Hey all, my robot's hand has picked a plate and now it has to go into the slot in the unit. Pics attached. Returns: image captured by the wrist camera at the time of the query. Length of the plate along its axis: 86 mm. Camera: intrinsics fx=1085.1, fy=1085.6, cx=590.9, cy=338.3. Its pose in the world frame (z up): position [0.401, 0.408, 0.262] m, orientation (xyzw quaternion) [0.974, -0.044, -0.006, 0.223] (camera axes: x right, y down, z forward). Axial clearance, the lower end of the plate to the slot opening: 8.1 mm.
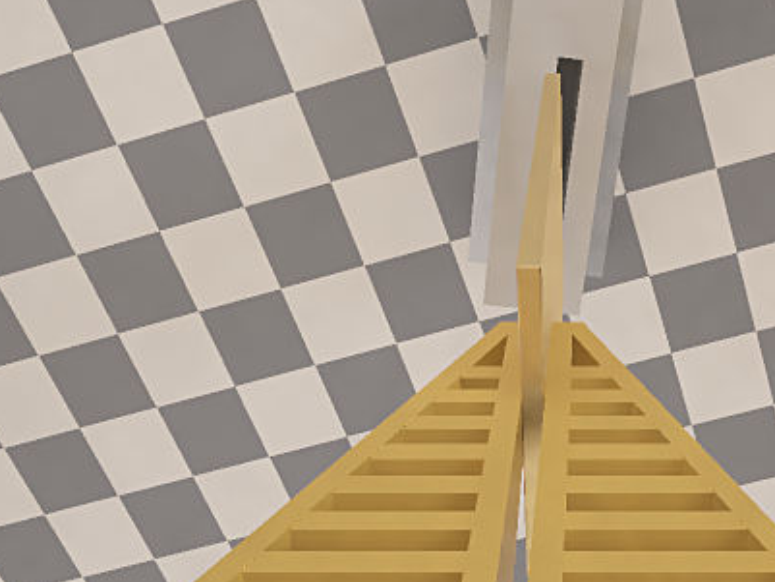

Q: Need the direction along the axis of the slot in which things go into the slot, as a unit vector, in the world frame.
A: [0.00, 0.00, -1.00]
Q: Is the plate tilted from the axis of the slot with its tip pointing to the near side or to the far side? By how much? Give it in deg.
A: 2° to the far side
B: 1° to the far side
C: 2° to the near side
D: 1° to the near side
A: C
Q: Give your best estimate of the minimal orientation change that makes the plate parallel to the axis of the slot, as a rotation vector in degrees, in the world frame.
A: [-2, 1, 0]
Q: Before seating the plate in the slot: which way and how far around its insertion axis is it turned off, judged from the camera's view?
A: counterclockwise 8°
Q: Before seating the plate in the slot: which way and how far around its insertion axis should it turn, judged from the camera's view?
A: clockwise 8°
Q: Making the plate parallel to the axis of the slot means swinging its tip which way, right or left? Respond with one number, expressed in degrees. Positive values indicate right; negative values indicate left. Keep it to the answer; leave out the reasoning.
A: 0
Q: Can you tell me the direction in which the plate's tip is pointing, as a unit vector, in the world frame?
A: [0.01, 0.04, -1.00]
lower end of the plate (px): (554,188)
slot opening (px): (556,175)
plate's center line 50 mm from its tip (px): (544,303)
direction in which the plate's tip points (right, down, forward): [0.00, -0.47, 0.88]
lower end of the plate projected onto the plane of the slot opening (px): (555,175)
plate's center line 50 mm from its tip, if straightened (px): (547,292)
